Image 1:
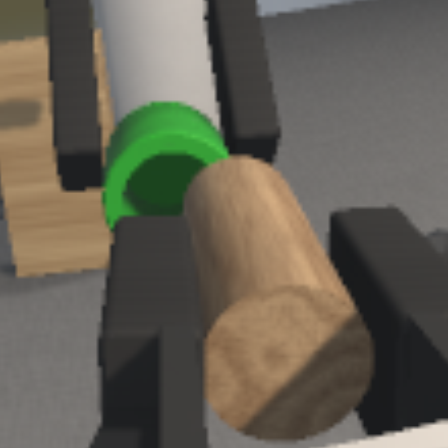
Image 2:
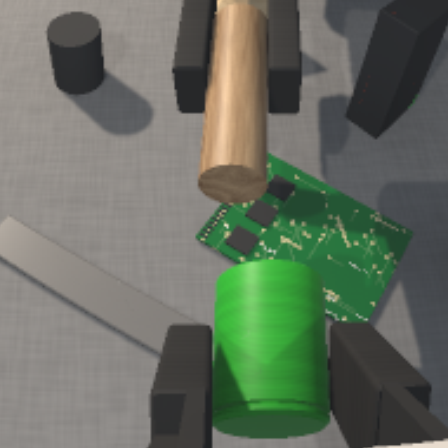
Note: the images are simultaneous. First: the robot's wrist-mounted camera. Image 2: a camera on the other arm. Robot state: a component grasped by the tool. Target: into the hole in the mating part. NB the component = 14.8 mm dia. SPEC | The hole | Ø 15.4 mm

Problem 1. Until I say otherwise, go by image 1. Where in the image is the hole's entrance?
[172, 200]
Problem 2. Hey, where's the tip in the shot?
[238, 211]
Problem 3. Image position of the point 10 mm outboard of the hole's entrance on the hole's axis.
[176, 218]
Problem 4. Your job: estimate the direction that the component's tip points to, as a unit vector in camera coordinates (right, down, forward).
[-0.01, -0.02, 1.00]
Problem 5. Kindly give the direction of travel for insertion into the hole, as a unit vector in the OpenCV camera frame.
[-0.04, -0.03, 1.00]
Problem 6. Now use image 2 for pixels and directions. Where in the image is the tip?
[232, 185]
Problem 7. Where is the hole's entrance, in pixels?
[269, 284]
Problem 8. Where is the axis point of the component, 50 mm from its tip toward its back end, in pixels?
[240, 29]
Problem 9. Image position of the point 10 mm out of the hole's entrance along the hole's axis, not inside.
[269, 240]
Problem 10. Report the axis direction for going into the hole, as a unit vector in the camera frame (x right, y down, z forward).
[-0.04, 0.79, -0.61]
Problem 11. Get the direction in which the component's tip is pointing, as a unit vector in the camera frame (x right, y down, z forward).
[-0.06, 0.80, -0.59]
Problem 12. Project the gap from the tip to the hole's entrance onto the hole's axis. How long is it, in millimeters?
21.3 mm
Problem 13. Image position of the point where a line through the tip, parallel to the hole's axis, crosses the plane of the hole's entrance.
[230, 275]
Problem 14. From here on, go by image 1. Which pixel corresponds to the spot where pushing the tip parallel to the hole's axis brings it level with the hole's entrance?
[223, 173]
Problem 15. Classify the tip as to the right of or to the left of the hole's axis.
right
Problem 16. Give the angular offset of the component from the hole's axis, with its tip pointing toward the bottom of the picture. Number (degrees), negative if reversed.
1
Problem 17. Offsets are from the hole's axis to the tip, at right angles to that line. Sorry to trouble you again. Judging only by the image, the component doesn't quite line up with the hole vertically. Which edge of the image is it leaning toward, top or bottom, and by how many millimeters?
Top, 4.2 mm
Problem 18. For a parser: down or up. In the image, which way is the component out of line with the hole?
up
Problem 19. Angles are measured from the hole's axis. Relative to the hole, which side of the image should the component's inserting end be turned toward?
Left
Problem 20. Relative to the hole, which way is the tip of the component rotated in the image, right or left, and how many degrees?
Right, 2 degrees
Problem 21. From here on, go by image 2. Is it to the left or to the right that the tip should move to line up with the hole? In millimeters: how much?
right, 7.7 mm
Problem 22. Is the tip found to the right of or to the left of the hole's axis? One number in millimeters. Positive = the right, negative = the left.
-7.7
